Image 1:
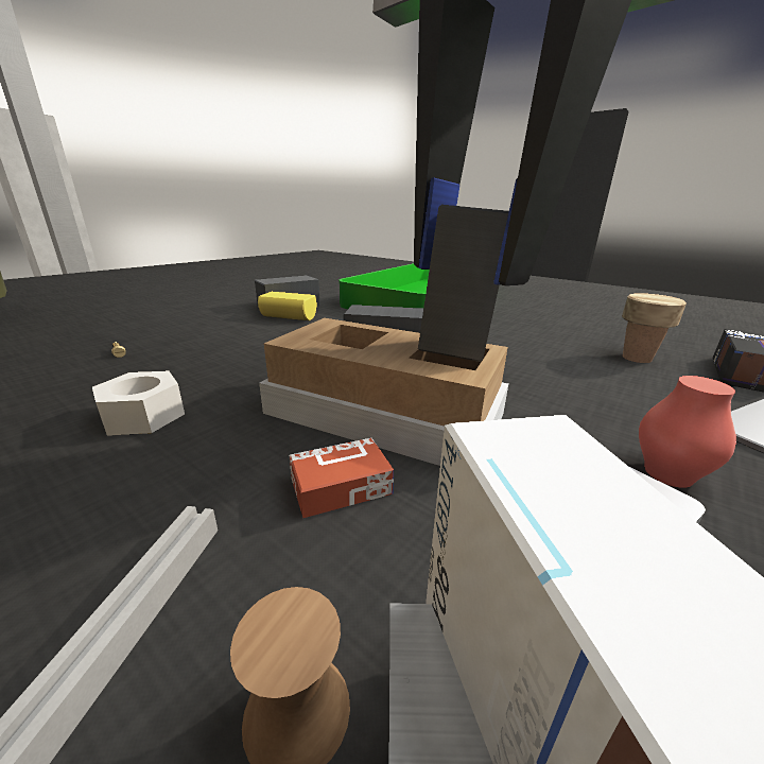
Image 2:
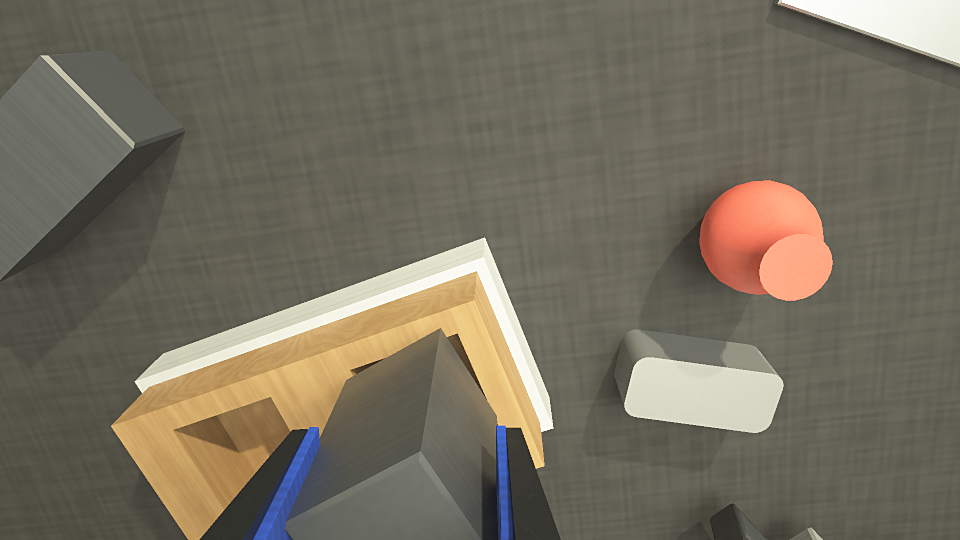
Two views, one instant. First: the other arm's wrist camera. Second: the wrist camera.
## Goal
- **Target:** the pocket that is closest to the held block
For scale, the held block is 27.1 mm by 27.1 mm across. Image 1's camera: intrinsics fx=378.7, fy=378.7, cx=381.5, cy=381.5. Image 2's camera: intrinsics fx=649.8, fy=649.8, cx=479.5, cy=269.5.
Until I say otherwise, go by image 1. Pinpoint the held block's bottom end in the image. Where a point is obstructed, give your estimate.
(452, 348)
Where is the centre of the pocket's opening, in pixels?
(450, 353)
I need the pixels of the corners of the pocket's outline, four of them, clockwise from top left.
(408, 358), (430, 339), (490, 348), (475, 370)
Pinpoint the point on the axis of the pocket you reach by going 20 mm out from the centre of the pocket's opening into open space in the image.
(455, 308)
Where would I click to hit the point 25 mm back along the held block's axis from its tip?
(463, 291)
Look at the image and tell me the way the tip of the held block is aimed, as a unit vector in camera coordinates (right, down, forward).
[-0.10, 0.92, 0.38]
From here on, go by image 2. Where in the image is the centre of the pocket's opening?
(425, 399)
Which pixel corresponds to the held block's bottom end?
(422, 396)
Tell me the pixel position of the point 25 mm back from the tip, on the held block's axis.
(412, 450)
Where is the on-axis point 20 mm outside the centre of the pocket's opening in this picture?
(416, 448)
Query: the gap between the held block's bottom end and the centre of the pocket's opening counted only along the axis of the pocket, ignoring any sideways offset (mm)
2 mm
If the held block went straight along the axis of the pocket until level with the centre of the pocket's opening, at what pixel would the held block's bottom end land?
(423, 392)
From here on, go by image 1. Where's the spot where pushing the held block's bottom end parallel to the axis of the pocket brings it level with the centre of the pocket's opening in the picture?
(452, 351)
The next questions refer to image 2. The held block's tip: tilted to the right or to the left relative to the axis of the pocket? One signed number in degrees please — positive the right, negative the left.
-0.6
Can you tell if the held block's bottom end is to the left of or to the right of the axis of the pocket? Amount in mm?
left, 1 mm
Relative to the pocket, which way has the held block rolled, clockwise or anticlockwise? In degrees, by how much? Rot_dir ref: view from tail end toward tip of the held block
anticlockwise, 9.1°
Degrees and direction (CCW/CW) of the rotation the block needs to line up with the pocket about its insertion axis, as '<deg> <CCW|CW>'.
9.1 CW
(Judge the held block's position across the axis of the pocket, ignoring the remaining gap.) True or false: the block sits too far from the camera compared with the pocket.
False
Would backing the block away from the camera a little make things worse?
No
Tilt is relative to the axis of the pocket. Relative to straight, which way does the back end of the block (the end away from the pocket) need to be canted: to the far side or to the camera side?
Far side
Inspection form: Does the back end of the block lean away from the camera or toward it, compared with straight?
The back end leans 5.2° toward the camera.
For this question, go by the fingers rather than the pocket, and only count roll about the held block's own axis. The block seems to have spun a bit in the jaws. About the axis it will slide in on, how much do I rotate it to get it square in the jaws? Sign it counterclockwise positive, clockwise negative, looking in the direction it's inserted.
-29.7°
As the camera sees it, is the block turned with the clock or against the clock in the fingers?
against
